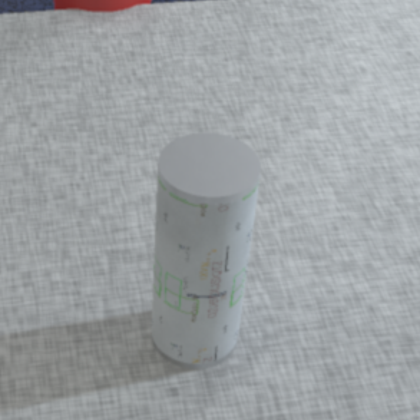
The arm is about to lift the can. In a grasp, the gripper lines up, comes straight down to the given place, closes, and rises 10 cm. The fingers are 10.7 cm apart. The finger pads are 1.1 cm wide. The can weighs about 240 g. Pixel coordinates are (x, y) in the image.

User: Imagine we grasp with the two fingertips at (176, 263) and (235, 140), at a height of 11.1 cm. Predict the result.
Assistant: It's held firmly, and lifts cleanly.
